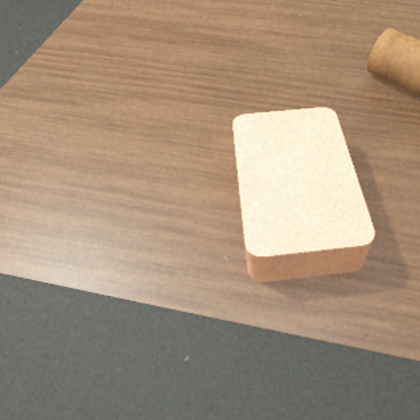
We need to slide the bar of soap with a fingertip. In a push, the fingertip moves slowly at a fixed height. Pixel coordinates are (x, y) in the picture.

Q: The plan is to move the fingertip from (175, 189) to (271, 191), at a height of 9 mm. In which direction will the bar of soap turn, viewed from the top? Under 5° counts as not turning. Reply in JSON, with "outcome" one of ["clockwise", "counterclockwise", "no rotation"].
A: {"outcome": "no rotation"}
